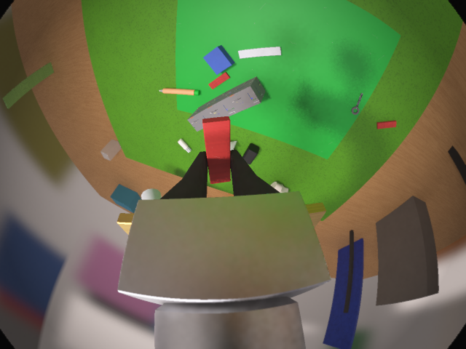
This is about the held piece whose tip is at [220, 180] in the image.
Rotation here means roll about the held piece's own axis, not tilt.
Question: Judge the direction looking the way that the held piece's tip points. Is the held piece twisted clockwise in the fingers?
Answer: no
